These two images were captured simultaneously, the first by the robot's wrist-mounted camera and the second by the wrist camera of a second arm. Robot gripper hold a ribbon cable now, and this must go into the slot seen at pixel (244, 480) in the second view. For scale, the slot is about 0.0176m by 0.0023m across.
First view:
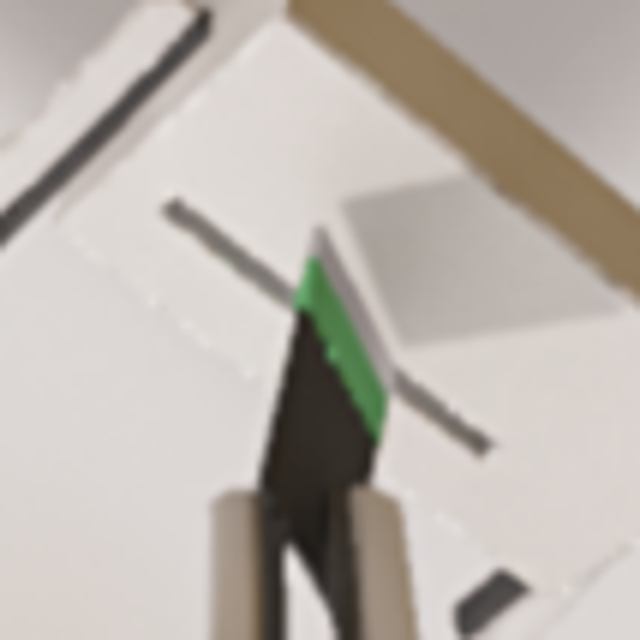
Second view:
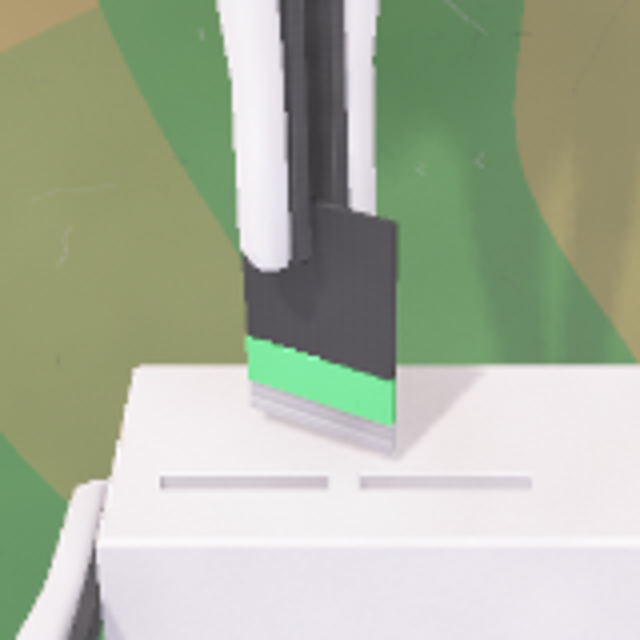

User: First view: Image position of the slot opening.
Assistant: (244, 263)
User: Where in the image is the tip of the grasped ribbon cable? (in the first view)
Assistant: (355, 298)
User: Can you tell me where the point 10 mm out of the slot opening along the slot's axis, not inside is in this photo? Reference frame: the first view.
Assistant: (234, 335)
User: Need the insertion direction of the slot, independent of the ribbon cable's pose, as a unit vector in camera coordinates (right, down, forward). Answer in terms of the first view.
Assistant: [0.10, -0.52, 0.85]
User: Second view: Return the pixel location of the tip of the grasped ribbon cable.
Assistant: (322, 426)
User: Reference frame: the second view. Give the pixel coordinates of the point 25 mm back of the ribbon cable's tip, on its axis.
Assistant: (316, 239)
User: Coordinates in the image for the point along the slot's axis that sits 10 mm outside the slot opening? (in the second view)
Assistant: (241, 402)
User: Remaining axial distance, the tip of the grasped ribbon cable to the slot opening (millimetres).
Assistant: 3 mm
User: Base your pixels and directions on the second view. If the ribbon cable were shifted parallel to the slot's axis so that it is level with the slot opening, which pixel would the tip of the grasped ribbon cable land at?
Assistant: (322, 446)
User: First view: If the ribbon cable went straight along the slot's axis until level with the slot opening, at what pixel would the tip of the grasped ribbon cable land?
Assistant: (356, 279)
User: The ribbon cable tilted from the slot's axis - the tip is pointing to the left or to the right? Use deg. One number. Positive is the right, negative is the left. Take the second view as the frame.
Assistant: 1
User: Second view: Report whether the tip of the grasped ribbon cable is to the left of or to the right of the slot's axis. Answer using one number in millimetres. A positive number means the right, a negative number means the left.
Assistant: 8
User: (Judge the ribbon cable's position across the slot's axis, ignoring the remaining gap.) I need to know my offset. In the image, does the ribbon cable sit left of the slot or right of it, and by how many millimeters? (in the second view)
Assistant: Right of it, 8 mm
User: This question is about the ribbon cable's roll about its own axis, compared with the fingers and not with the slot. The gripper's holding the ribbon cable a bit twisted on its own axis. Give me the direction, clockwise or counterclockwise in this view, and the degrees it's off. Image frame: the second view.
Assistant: Counterclockwise, 24°
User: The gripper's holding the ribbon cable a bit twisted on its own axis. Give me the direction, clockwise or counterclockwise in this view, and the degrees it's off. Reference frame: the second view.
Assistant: Counterclockwise, 24°
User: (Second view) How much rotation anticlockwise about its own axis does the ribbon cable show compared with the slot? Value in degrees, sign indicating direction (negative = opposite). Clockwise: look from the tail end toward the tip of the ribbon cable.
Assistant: -26
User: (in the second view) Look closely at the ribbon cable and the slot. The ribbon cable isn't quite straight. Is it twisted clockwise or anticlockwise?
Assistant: clockwise
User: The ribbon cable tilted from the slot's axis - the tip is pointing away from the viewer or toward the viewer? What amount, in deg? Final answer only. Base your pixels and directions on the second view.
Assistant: away, 7°
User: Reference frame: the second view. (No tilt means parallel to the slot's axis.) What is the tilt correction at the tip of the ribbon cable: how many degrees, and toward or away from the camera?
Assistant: 7° toward the camera
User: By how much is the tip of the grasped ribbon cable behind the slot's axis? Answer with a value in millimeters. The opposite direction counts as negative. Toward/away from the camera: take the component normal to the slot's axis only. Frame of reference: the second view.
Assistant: 5
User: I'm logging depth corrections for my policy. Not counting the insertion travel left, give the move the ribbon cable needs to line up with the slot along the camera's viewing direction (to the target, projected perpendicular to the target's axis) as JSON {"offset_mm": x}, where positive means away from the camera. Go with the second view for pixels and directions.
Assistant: {"offset_mm": -5}
